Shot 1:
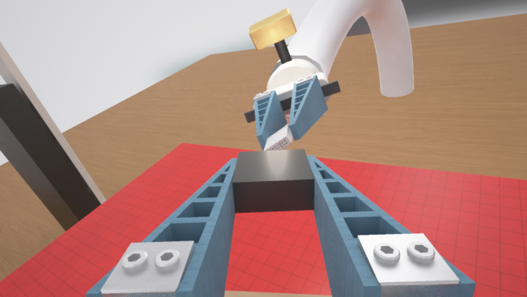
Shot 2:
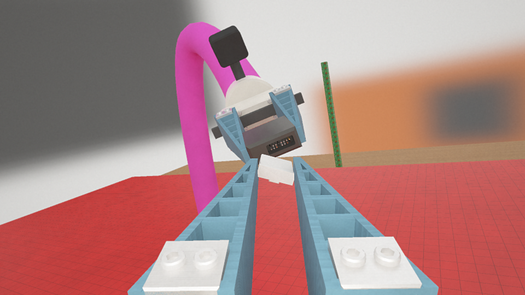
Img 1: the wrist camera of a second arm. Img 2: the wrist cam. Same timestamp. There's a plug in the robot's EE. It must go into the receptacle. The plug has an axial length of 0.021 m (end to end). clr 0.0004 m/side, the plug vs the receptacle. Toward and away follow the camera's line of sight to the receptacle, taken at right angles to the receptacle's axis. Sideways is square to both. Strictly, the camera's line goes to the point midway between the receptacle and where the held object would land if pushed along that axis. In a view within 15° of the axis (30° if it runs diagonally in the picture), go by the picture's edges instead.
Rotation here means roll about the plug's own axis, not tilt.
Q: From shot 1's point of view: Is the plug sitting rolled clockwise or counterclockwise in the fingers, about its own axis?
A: counterclockwise
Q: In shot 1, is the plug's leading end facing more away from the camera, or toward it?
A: toward
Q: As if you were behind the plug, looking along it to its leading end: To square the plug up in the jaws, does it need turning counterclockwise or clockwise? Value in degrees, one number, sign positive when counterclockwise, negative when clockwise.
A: 17
